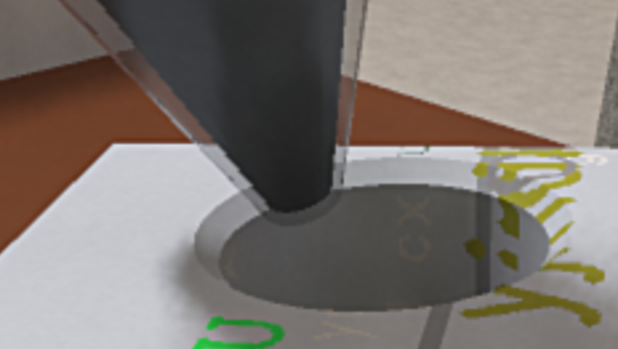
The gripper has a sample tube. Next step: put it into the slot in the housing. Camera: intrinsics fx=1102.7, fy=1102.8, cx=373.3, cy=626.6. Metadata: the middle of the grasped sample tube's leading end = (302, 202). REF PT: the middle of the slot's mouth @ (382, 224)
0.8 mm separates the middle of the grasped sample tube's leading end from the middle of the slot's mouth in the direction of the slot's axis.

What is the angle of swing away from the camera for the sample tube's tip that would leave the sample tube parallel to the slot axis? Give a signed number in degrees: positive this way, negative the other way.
-8
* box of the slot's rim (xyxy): [216, 164, 550, 300]
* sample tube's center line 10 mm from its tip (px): (258, 63)

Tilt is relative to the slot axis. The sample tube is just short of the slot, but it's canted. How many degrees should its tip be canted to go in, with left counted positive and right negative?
+11°

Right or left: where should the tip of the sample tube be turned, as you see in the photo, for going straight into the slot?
left

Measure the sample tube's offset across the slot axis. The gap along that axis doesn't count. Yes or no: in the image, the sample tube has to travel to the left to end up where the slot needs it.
No
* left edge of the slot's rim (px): (215, 237)
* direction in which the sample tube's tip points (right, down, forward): [0.24, 0.62, 0.75]
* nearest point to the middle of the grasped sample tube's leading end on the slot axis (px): (381, 213)
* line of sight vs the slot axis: 68°

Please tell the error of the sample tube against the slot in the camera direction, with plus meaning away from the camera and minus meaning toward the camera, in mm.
+2.9 mm

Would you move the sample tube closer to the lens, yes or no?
Yes
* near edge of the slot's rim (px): (392, 299)
